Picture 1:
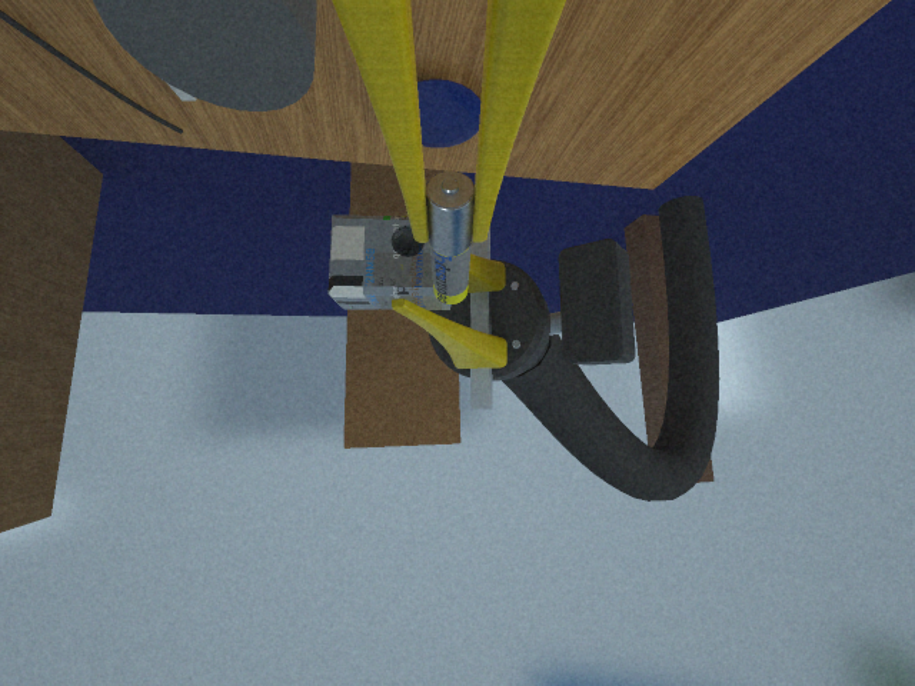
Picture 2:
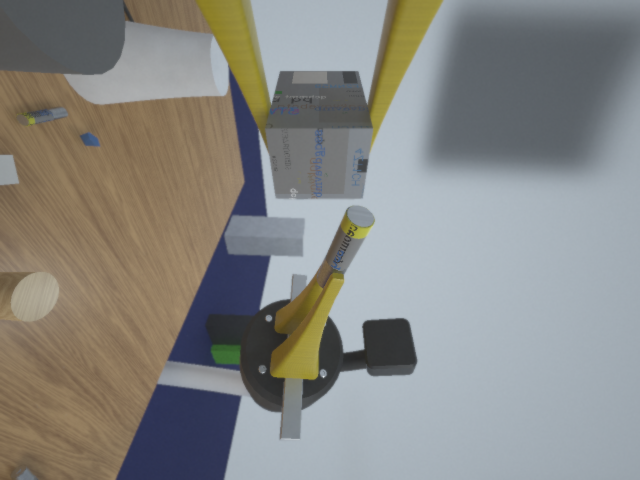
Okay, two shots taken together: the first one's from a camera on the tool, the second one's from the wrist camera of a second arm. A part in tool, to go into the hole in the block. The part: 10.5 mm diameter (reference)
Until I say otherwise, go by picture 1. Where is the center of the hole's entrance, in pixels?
(407, 241)
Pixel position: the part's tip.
(450, 289)
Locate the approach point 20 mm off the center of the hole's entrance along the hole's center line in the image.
(403, 214)
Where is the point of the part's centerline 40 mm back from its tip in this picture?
(450, 202)
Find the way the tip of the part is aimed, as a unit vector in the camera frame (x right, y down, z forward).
[-0.01, 0.38, 0.92]
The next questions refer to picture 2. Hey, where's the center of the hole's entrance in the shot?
(307, 175)
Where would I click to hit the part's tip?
(360, 215)
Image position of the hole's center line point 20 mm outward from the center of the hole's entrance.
(309, 215)
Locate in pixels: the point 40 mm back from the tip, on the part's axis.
(329, 275)
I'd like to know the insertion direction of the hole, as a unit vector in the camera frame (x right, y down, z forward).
[0.00, -0.67, -0.74]
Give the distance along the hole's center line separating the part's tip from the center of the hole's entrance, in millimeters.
6.5 mm
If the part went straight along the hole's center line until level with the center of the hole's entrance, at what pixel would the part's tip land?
(362, 201)
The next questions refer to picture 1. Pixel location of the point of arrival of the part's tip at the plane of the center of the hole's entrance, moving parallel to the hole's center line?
(449, 295)
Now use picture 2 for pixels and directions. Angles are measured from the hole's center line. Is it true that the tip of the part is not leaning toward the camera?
No
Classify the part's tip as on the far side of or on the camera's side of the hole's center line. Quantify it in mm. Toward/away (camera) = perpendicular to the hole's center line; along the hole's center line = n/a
camera's side, 12.6 mm
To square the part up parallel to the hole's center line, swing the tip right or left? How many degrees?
left, 14 degrees
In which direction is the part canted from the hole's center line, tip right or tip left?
right
